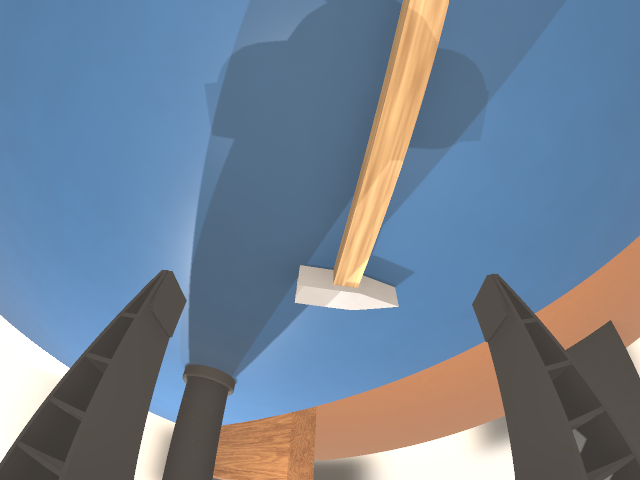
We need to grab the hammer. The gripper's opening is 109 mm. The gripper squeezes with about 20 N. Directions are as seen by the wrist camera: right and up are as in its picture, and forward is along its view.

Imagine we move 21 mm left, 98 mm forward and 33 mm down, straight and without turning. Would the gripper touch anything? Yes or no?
No

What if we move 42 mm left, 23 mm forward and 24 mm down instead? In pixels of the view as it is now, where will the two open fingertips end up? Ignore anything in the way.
[133, 321] and [357, 339]

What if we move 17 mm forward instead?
[198, 280] and [458, 283]
